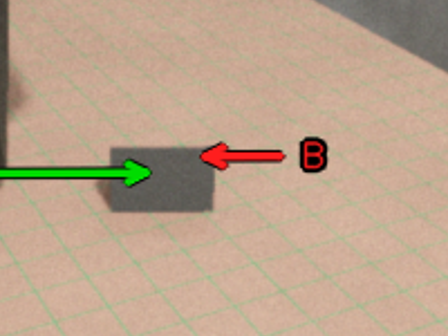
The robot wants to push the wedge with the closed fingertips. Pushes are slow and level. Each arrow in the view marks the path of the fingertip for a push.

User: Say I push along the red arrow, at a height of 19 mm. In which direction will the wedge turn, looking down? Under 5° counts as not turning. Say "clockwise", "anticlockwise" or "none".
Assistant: clockwise
